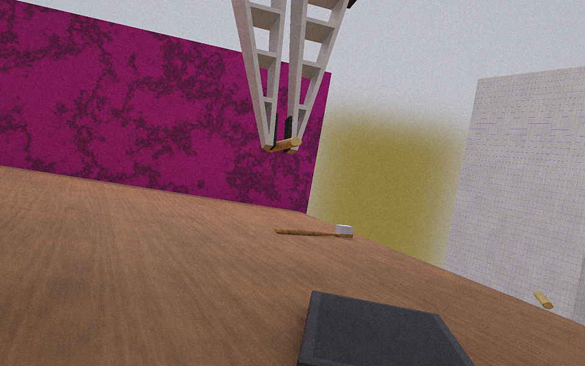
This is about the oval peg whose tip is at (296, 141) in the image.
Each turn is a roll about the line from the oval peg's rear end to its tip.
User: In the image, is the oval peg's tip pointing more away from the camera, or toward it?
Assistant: Toward

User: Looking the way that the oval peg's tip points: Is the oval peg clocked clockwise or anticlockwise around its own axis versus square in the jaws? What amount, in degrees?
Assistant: 11.8 degrees clockwise
